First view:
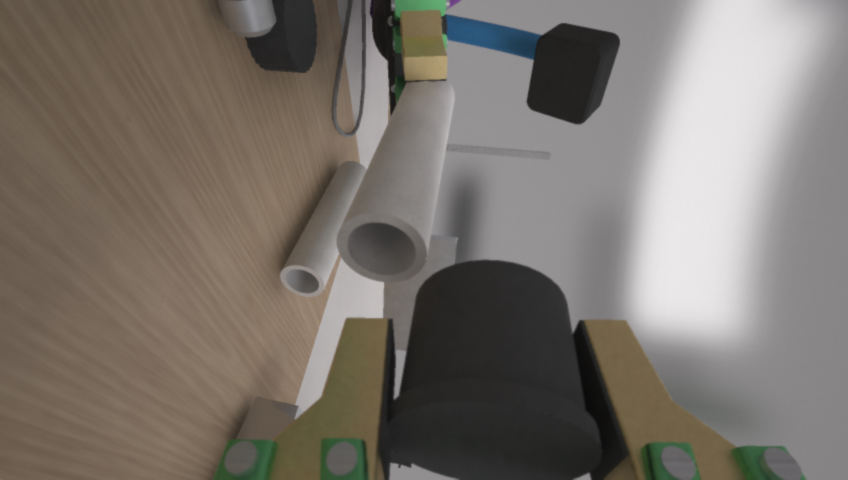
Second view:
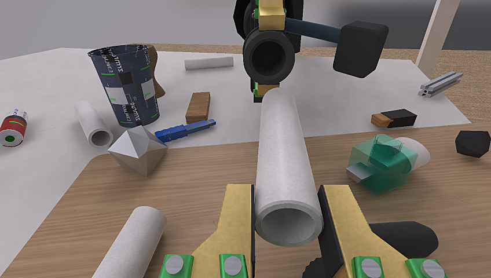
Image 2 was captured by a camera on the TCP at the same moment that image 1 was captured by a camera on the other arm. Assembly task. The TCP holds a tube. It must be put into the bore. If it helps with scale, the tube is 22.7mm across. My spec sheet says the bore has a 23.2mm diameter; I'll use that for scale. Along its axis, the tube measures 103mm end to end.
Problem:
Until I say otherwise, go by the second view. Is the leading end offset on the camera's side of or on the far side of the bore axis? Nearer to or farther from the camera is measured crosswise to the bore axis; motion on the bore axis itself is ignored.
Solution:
Far side
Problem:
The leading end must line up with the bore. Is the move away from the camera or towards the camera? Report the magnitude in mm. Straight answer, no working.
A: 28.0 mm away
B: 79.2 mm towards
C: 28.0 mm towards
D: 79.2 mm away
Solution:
C
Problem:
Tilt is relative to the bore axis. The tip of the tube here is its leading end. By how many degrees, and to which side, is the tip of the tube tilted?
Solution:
3° to the right
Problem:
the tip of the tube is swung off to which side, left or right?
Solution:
right
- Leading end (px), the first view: (381, 250)
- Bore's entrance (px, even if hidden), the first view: (488, 311)
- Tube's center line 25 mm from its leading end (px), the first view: (398, 194)
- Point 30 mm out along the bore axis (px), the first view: (489, 226)
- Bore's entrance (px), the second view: (268, 59)
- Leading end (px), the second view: (278, 103)
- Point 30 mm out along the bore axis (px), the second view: (272, 72)
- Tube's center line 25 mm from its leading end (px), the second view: (279, 119)
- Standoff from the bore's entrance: 9.8 mm
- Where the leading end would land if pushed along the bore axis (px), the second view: (277, 97)
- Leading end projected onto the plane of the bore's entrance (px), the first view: (372, 280)
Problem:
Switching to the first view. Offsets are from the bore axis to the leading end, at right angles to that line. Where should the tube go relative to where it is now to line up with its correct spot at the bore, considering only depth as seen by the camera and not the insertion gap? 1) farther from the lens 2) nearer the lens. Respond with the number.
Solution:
1
